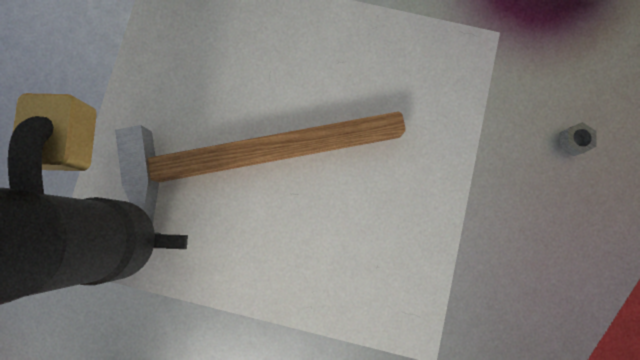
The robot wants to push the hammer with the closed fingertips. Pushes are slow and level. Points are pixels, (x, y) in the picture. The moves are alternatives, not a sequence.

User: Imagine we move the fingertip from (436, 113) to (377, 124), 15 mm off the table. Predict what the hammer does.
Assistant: It slides along with almost no turn.

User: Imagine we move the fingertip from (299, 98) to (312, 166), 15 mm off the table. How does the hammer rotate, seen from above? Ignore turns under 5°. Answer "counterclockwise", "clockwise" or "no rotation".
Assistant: clockwise

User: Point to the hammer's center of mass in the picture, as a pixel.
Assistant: (159, 165)
